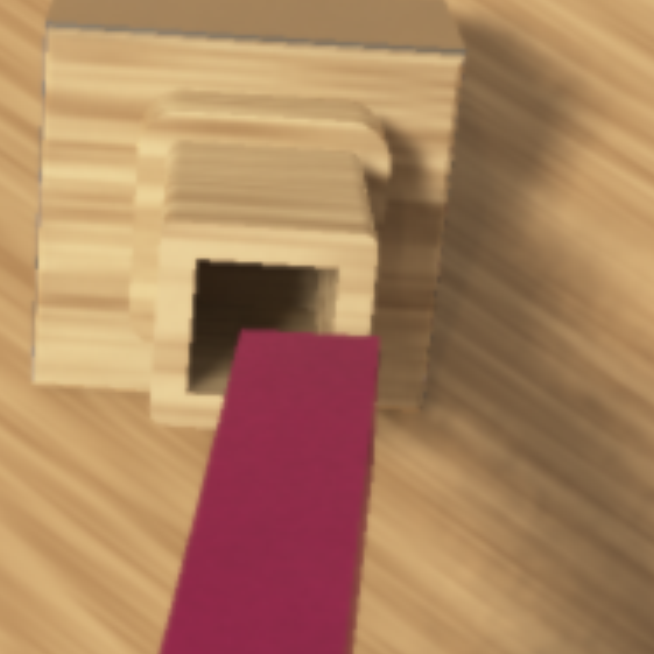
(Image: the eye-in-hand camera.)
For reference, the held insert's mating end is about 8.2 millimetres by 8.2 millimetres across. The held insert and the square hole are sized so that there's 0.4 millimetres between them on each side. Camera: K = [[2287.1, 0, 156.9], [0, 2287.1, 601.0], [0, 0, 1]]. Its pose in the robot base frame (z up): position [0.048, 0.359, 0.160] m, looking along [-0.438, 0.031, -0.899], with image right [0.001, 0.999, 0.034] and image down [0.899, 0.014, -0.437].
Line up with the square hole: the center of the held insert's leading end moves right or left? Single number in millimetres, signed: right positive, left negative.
-2.5

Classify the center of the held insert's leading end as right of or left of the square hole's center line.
Right

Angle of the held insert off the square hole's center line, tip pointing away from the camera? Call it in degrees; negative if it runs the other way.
-2.0

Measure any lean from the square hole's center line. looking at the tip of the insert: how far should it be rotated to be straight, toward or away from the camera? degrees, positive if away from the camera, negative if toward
+2.0°

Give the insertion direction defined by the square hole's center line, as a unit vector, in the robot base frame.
[-0.79, 0.05, -0.61]

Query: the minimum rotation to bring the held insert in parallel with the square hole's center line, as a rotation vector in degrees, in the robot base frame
[-4, -3, 5]

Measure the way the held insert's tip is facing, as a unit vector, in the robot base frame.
[-0.81, 0.15, -0.57]

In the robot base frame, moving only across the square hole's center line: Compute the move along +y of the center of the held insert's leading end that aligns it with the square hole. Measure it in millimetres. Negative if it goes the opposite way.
-2.7

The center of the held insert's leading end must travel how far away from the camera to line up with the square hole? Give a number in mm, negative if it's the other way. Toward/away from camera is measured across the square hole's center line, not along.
-1.7

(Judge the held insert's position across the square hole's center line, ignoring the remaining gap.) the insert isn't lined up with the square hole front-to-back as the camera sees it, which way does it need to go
forward, toward the camera

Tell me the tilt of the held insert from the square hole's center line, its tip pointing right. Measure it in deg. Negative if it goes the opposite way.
6.1

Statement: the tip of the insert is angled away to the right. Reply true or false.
true
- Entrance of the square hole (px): [261, 331]
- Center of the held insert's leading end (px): [308, 396]
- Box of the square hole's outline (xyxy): [185, 258, 339, 403]
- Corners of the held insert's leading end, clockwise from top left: [241, 329], [380, 336], [373, 462], [238, 455]
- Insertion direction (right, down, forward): [0.02, -0.44, 0.90]
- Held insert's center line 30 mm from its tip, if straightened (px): [329, 621]
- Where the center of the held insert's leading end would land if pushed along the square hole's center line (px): [304, 354]
